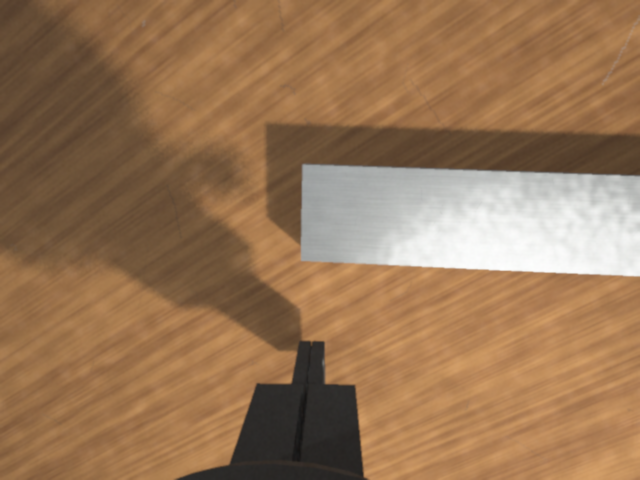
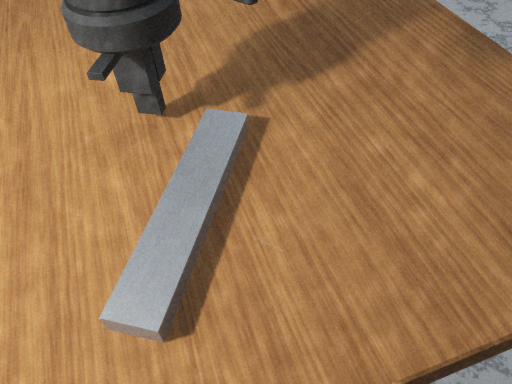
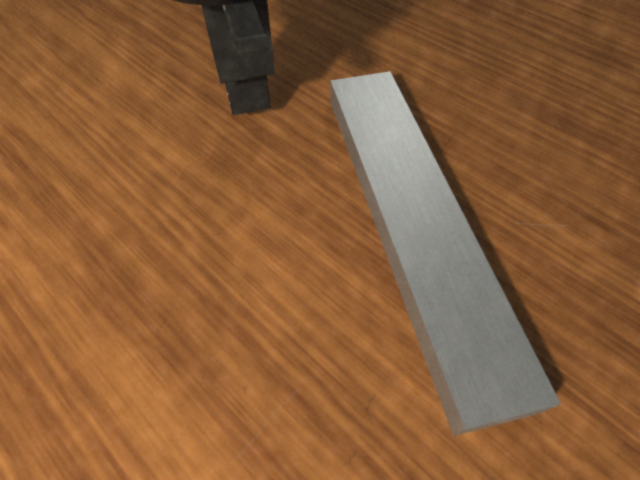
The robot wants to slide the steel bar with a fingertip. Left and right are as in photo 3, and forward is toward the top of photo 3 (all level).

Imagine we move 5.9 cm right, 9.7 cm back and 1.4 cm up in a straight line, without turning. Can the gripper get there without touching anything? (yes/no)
yes
